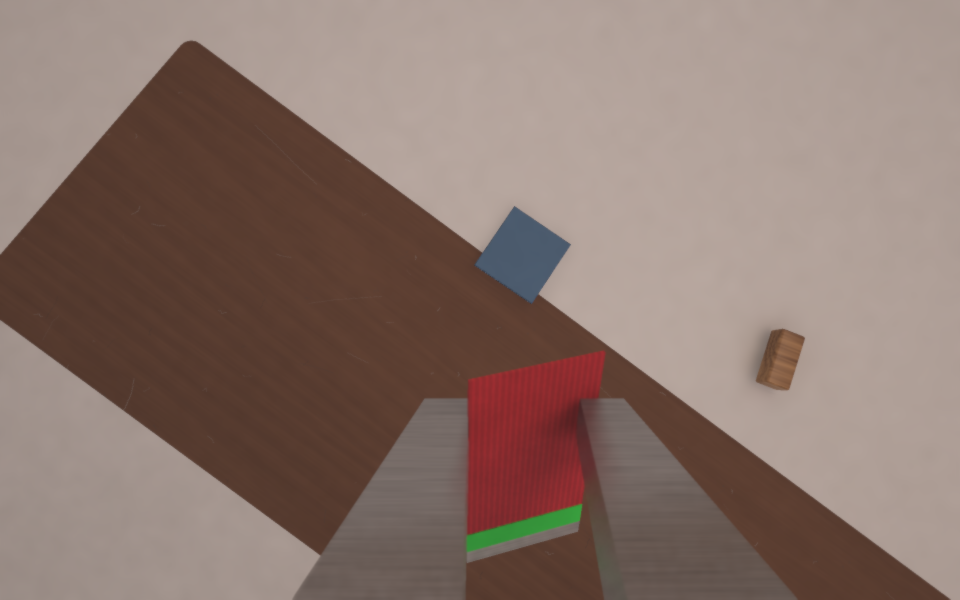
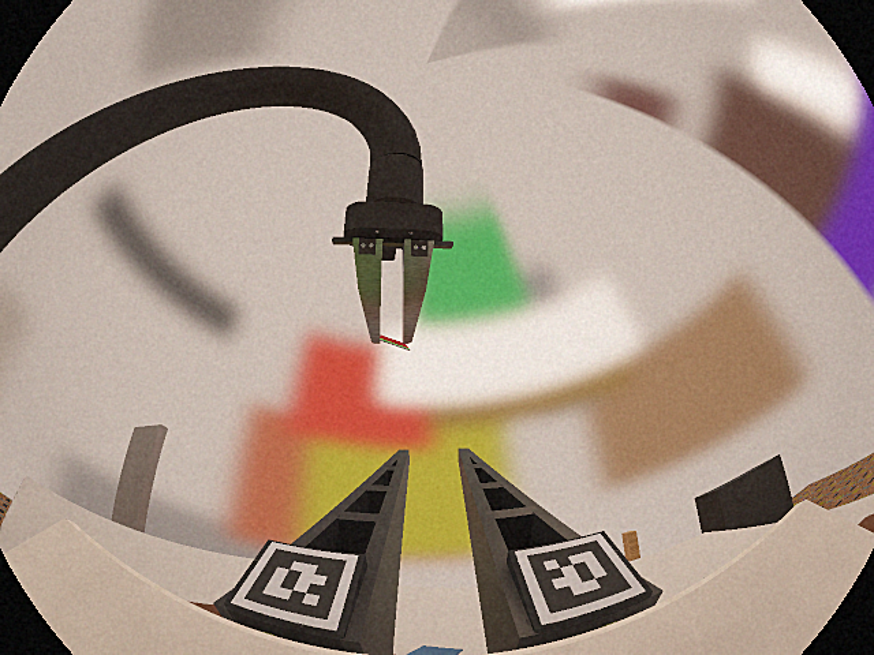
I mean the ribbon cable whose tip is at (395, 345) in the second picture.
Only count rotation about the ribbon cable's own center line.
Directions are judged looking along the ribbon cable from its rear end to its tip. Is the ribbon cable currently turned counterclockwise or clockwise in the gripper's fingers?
counterclockwise

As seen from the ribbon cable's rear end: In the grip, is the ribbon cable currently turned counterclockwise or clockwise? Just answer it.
counterclockwise

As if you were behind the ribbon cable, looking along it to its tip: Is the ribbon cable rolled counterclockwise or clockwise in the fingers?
counterclockwise
